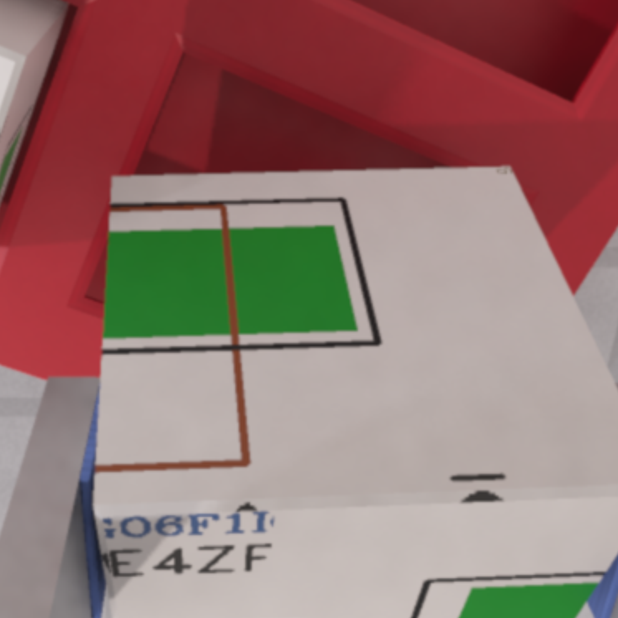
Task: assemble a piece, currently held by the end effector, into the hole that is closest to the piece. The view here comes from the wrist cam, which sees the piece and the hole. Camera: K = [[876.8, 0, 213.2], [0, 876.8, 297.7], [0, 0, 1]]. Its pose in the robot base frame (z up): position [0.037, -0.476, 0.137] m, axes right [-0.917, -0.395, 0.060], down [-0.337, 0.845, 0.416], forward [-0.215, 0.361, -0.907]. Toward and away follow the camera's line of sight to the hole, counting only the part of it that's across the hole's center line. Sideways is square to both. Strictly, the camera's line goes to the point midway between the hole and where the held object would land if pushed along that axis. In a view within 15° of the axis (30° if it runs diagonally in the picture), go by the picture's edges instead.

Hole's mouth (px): (300, 249)
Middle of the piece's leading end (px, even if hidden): (301, 271)
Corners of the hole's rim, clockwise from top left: (183, 52), (521, 198), (396, 410), (83, 299)
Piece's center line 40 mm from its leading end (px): (346, 525)
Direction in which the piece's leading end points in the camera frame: [-0.05, -0.70, 0.71]
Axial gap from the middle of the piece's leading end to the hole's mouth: 8 mm
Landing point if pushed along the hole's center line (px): (293, 249)
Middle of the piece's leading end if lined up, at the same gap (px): (309, 270)

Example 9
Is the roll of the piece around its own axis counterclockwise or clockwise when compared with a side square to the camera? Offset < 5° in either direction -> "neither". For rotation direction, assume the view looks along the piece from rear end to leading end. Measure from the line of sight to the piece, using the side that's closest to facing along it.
Clockwise

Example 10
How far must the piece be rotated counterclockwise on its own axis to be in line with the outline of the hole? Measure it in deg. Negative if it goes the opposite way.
-24

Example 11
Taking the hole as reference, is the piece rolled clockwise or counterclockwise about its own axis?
Counterclockwise

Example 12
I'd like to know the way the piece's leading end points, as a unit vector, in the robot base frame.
[0.13, -0.32, -0.94]

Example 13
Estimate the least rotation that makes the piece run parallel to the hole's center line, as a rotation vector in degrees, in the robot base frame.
[18, 7, 0]

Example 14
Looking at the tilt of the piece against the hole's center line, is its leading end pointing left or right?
Right

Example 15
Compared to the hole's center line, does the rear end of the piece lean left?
Yes

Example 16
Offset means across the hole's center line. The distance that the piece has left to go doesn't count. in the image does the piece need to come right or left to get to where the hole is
right

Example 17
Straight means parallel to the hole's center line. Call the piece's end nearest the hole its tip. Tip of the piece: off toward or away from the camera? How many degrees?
Toward, 18°

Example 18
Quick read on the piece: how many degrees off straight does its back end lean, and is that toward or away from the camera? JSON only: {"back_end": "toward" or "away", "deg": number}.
{"back_end": "away", "deg": 18}

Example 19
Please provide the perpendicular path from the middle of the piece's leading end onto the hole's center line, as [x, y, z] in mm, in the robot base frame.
[-1.0, -0.5, 0.0]
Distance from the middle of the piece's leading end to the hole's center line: 1 mm
